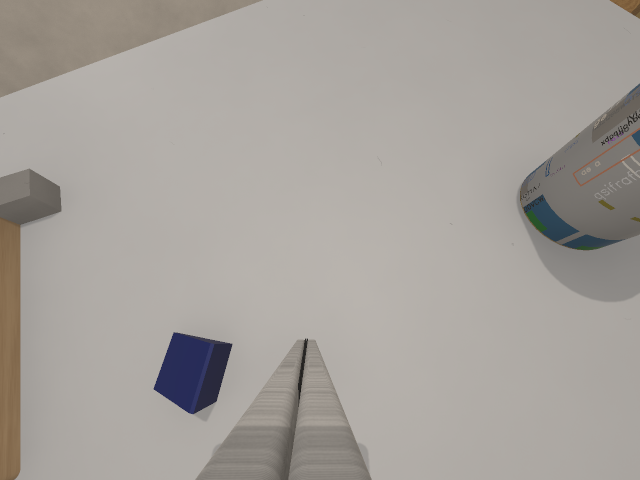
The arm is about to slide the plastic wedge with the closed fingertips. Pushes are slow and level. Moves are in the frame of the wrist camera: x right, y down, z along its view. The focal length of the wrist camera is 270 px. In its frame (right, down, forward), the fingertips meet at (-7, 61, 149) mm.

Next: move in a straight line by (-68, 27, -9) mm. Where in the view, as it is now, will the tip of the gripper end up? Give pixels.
(174, 410)

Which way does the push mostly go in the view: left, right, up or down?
left

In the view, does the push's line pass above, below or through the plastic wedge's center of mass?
Below it

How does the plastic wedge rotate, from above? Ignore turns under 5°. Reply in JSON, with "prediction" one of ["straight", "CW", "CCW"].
{"prediction": "CW"}
